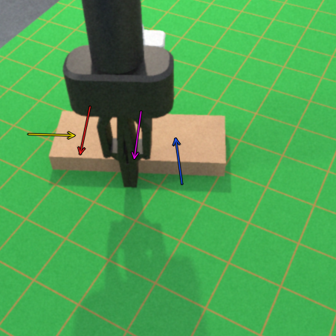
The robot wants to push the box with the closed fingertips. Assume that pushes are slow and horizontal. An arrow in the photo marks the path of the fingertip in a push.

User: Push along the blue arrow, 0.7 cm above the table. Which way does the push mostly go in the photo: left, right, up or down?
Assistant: up

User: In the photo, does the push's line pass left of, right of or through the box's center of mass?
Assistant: Right of it

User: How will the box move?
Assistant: It slides, and turns counterclockwise by about 25° (seen from above).
